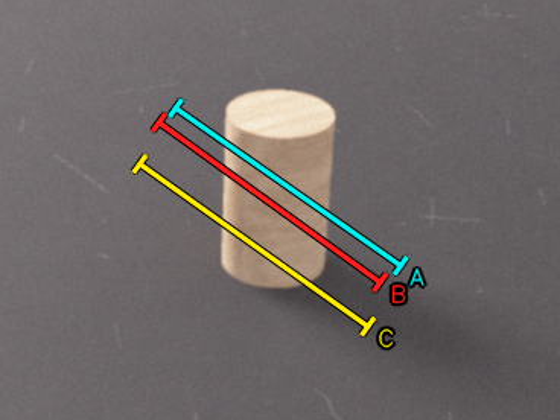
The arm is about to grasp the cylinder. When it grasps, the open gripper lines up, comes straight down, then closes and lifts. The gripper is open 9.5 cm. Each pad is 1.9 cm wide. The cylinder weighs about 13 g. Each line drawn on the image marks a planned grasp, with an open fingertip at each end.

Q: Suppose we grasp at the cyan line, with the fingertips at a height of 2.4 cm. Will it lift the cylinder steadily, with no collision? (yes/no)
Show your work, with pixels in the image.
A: Open fingertips: (175, 108) and (400, 265)
Way in: clear.
The fingers overlap it by 1.7 cm from their tips.
Width at the pads: 2.5 cm
Once gripped, the pads press on it head-on.
Weight: about 13 g
Center of mass: (276, 188), 0.1 cm horizontally from the middle of where it's gripped
The pads can hold that.
Answer: yes
